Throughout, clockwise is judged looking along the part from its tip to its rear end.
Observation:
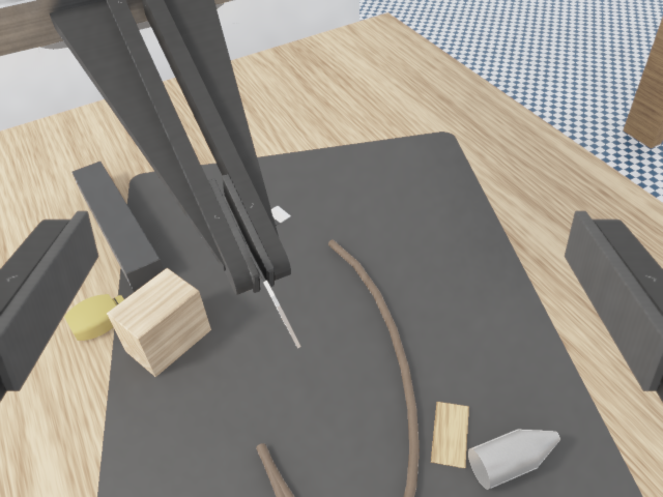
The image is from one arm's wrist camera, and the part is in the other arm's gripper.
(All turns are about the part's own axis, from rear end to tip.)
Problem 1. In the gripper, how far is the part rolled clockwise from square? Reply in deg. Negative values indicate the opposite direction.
-11
